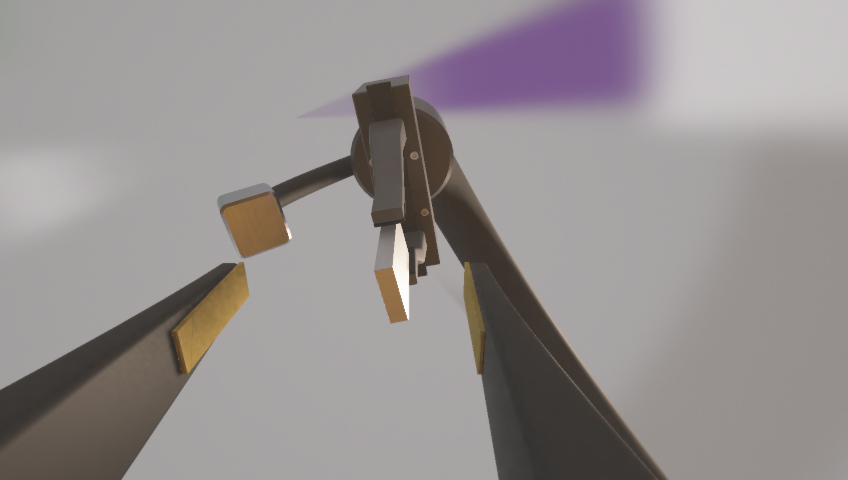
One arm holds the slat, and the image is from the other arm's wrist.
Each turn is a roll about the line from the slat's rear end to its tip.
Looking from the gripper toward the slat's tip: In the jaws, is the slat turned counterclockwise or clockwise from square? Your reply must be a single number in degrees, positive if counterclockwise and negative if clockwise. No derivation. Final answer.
-3
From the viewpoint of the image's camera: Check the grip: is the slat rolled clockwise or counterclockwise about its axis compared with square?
Counterclockwise
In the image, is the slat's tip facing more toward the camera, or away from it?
Toward
